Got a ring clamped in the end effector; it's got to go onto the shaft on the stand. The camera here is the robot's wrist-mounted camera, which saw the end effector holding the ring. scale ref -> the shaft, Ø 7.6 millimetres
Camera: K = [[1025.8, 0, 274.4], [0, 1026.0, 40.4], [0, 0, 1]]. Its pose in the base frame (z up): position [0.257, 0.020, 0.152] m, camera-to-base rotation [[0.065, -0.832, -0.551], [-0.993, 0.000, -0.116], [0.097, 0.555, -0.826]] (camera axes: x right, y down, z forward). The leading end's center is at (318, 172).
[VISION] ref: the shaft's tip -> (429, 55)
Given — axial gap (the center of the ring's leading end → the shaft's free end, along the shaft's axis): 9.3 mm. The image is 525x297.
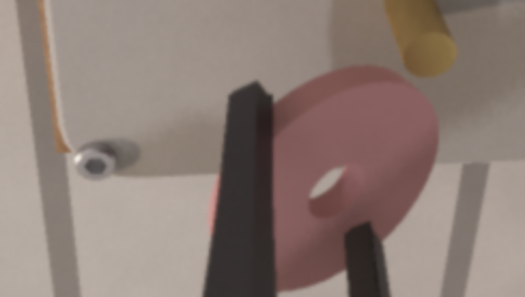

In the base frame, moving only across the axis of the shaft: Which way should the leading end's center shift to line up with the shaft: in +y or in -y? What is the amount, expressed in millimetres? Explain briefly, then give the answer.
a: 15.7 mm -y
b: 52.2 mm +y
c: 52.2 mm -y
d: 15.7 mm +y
Move right ≈ 19.1 mm, along [0.33, -0.94, 0.00]
Move away from the camera ≈ -6.8 mm, along [-0.94, -0.33, 0.00]
y: 19.1 × -0.94 + -6.8 × -0.33 = -15.7 mm
Final answer: a

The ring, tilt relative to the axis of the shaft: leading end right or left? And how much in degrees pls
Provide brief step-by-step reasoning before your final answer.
Leading end at (318, 172)
10 mm back along its center line: (361, 218)
If it were straight, that would be at (328, 223)
The difference has a component of 32.0 px right
At about 7.74 px/mm, that's 32.0 / 7.74 = 4.1 mm
Its rear end leans asin(4.1 / 10) = 24° that way, so its leading end points left
Final answer: 24° left

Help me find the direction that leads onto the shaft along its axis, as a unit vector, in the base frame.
[0.00, 0.00, -1.00]

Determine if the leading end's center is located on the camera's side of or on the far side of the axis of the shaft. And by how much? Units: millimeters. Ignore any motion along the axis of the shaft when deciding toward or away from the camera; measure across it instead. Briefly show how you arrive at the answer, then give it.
Leading end at (318, 172), shaft at (429, 55)
Gap along the axis ≈ 9.3 mm
Pushed straight on, it lands at (309, 129)
Its miss has a component of 38.1 px away from the camera
Scale that way ≈ 5.57 px/mm
Offset = 38.1 / 5.57 = 6.8 mm
Final answer: 6.8 mm to the far side

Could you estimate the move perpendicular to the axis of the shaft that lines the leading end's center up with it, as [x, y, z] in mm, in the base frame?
[12.8, -15.7, 0.0]

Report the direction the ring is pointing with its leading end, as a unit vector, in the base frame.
[0.02, 0.44, -0.90]

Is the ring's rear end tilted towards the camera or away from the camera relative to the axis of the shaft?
away

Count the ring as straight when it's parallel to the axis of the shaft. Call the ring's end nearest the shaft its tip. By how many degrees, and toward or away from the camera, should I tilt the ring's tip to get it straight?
10 degrees, away from the camera.
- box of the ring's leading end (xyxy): [207, 64, 419, 271]
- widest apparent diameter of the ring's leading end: 255 px
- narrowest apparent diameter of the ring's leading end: 151 px
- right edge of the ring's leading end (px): (417, 102)
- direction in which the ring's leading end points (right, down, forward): [-0.53, -0.51, 0.68]
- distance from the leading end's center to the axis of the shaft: 20.3 mm
